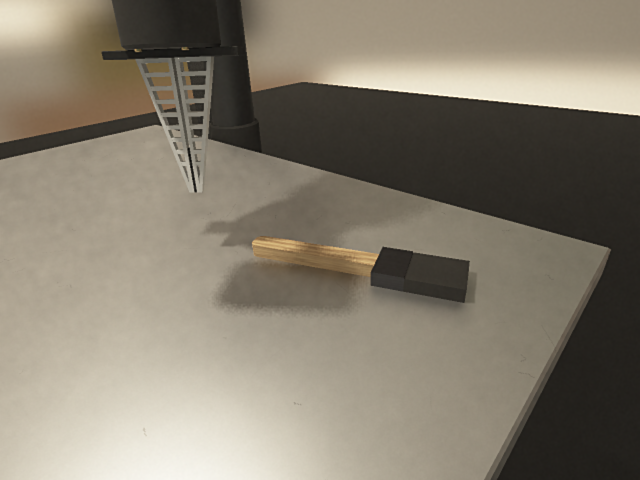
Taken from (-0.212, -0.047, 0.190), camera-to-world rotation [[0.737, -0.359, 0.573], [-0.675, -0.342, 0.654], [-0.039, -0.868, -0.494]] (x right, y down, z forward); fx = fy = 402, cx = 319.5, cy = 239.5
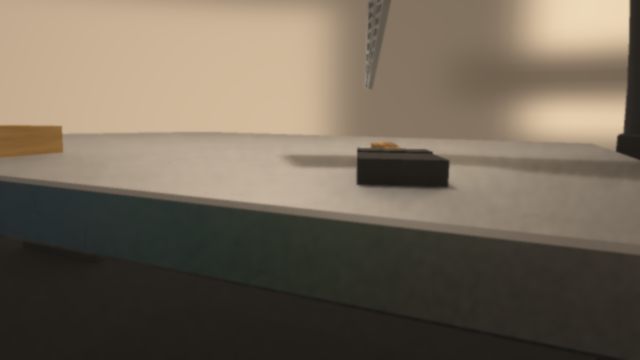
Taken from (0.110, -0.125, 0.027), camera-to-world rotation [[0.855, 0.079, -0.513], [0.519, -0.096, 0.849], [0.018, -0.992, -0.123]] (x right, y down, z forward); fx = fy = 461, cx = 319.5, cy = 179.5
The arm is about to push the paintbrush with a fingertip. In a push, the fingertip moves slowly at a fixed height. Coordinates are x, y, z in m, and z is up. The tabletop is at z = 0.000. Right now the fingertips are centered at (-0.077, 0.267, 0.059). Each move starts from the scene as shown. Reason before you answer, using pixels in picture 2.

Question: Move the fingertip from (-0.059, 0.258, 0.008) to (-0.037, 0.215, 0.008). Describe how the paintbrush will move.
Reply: Center of mass: (390, 159)
Path: (379, 145) to (382, 148)
The line of the push goes through the center of mass.
That leaves almost no lever to turn it.
Answer: It slides along with almost no turn.

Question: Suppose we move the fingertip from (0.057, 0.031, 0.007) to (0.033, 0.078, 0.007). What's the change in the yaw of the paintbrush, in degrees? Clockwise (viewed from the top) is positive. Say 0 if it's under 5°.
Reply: Center of mass: (390, 159)
Path: (419, 183) to (404, 168)
Looking along the push, its line passes 0.002 m right of the center of mass.
That leaves almost no lever to turn it.
Answer: 0
